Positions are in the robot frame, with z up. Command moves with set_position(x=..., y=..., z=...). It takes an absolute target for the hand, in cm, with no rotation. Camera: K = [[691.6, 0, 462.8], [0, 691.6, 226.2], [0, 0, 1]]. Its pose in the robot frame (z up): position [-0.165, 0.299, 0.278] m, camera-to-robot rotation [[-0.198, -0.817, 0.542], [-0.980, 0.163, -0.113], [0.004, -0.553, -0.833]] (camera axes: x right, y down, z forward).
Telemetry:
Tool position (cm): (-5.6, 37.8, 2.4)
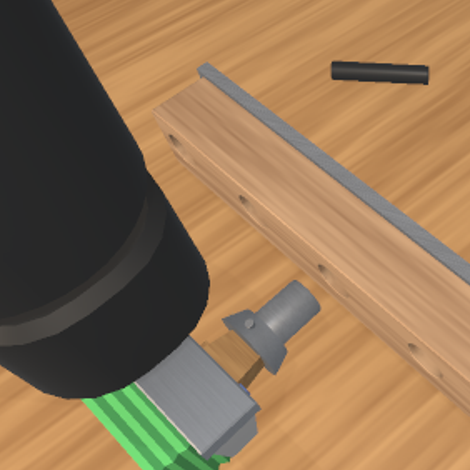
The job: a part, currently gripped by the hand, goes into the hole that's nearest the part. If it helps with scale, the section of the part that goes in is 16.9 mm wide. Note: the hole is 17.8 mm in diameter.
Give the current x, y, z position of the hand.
(-5.6, 37.8, 2.4)
